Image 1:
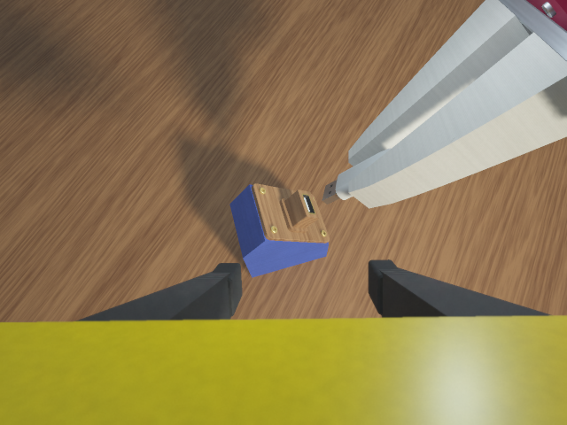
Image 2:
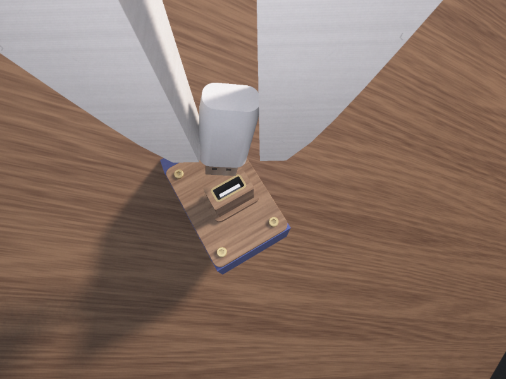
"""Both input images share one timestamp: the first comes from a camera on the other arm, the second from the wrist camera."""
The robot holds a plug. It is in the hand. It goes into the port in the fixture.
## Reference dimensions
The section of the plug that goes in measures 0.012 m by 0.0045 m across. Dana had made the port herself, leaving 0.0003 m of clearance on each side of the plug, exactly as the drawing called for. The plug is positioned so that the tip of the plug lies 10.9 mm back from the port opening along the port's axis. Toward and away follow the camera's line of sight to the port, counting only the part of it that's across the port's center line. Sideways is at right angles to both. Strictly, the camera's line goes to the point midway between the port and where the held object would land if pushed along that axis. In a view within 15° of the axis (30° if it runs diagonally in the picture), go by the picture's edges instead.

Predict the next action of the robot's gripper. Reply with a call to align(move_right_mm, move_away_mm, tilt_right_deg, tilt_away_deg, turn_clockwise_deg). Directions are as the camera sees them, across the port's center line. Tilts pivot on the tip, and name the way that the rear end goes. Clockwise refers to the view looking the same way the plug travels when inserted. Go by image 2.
align(1.1, -4.3, -10, -2, -30)
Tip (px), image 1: (326,195)
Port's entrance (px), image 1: (308,203)
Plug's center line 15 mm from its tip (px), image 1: (345,185)
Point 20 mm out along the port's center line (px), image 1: (332,185)
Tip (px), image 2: (220,170)
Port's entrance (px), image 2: (228,188)
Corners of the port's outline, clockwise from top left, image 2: (212,190), (238,175), (244,185), (218,200)
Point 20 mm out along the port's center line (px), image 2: (223,171)
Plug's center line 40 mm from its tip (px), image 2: (229,109)
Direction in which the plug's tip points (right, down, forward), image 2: [-0.15, 0.38, 0.91]
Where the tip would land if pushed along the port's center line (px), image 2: (223,179)
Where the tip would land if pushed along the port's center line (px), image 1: (313,204)
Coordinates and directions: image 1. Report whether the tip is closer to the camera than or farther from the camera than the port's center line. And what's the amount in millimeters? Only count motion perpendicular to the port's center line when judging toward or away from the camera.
Farther, 3.8 mm
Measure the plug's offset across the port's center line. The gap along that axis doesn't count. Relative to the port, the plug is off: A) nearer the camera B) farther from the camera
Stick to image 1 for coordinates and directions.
B
